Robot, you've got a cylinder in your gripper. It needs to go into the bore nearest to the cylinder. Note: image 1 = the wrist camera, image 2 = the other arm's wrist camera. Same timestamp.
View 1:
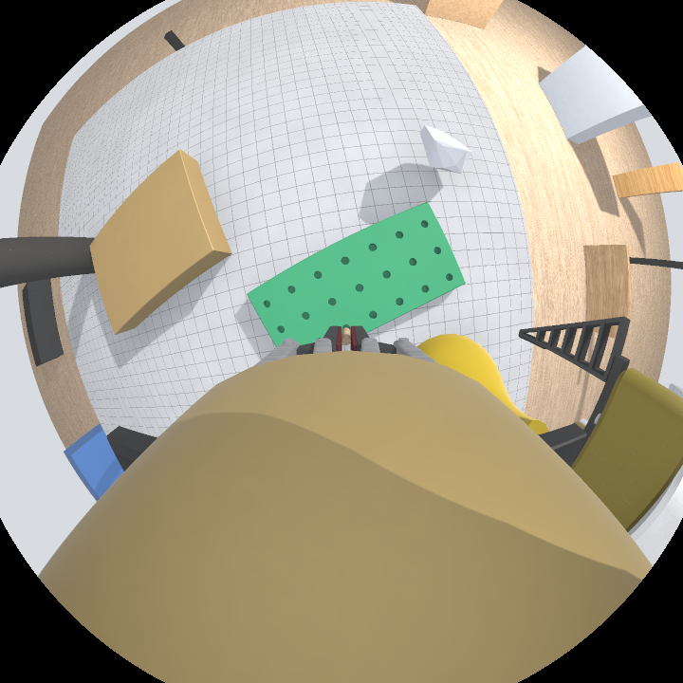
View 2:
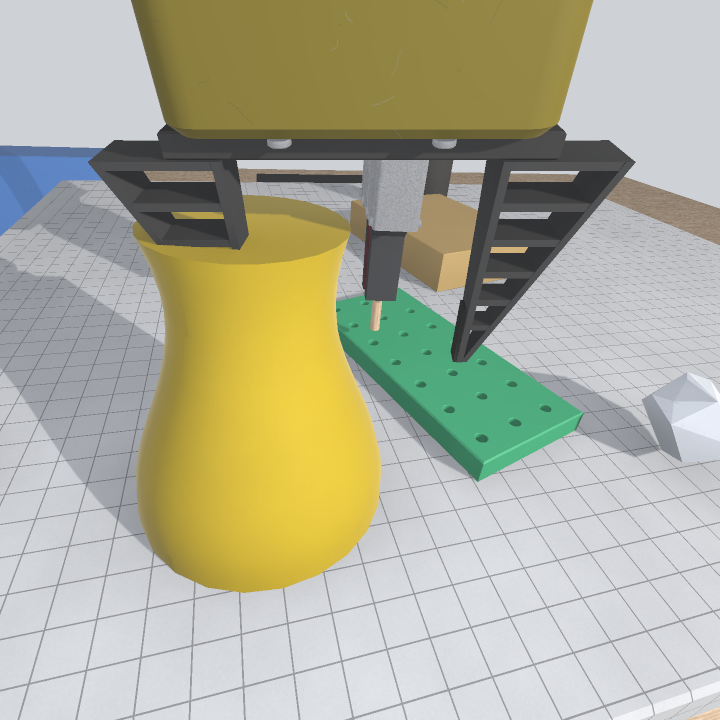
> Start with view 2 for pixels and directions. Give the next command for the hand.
It's lined up and straight, so slide it straight in.
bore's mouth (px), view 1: (346, 328)
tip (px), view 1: (346, 331)
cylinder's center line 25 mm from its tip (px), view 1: (346, 339)
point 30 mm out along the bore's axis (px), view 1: (346, 337)
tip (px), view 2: (374, 328)
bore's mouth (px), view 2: (373, 342)
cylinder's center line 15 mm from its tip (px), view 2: (376, 305)
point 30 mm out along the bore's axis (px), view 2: (377, 297)
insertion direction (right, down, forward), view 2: [-0.07, 0.82, 0.57]
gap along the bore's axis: 10 mm
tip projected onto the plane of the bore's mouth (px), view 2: (373, 342)
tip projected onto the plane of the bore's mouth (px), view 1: (346, 328)

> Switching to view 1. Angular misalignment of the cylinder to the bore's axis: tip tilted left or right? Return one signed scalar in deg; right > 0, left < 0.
0.0
